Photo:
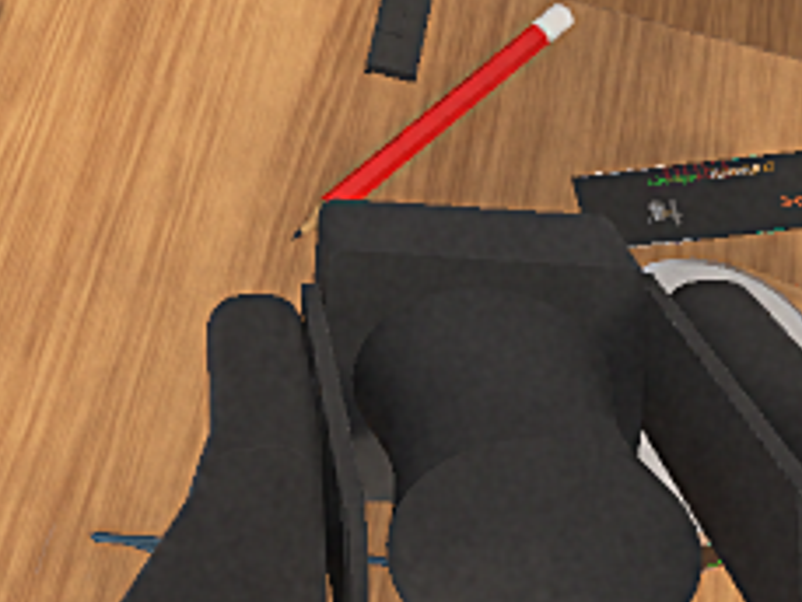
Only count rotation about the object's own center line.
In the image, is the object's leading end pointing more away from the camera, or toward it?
Away

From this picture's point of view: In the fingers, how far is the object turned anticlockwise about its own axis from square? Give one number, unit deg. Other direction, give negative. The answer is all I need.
-5.3
